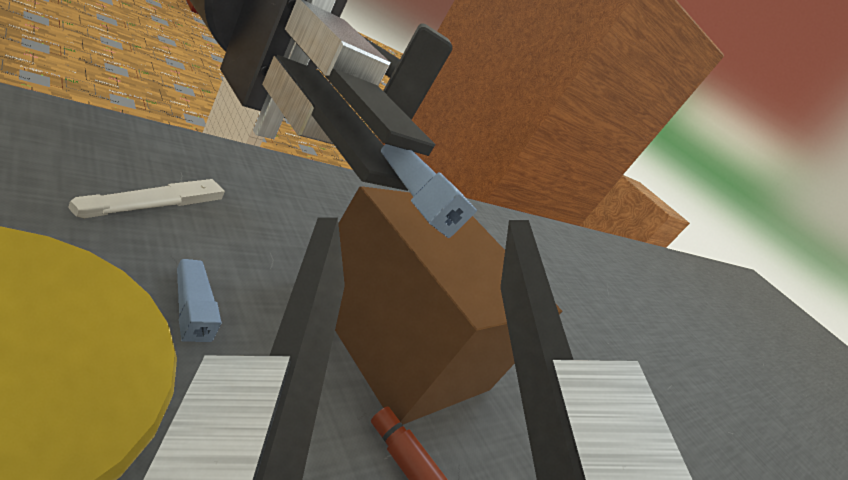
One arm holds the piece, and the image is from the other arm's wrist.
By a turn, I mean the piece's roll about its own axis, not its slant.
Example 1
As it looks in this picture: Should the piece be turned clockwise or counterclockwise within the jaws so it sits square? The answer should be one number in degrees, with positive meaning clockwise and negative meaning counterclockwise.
-19.6

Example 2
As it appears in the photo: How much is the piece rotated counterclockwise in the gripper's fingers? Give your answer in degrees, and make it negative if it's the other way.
-19.6

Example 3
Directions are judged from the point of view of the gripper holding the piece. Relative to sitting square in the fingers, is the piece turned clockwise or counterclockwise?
counterclockwise
